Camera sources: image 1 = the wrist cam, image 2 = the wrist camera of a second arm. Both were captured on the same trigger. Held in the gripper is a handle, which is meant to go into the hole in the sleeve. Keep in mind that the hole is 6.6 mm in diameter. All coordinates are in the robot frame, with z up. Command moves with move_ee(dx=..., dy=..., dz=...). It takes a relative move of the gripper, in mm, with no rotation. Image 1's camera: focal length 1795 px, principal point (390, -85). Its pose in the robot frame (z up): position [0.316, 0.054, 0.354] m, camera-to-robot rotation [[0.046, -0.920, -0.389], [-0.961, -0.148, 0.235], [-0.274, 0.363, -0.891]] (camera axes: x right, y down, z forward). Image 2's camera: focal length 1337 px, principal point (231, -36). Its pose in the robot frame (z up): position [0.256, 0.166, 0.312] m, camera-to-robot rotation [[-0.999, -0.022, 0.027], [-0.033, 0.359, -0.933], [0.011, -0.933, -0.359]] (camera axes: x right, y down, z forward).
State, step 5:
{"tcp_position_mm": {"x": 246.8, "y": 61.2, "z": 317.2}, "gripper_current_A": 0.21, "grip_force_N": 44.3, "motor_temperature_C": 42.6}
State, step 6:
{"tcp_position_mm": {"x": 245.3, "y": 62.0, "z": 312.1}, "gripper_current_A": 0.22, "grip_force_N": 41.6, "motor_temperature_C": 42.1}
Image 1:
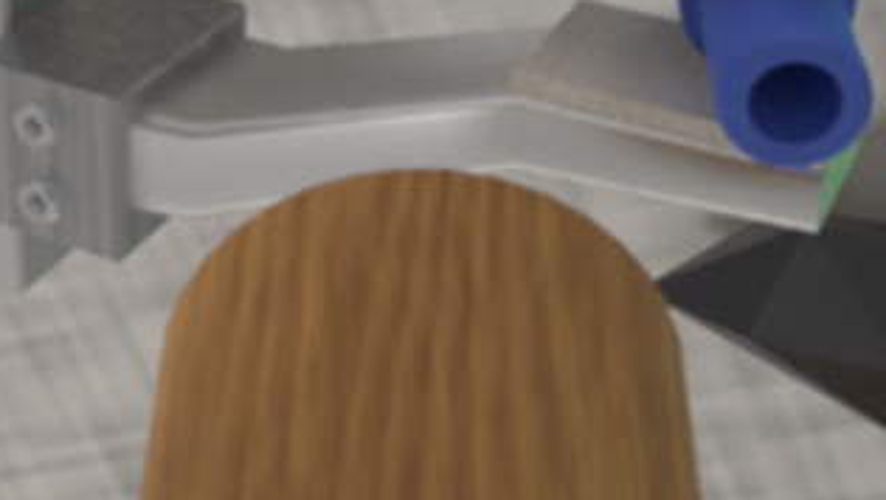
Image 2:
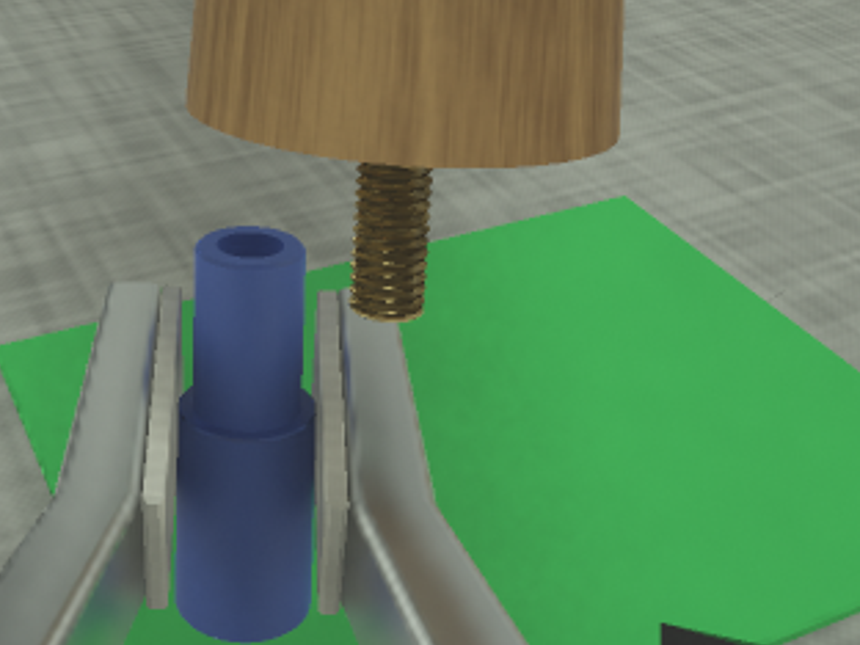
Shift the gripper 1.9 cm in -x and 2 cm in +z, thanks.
move_ee(dx=-19.0, dy=0.0, dz=20.0)
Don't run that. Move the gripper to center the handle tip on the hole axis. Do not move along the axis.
move_ee(dx=10.9, dy=-24.6, dz=-4.9)
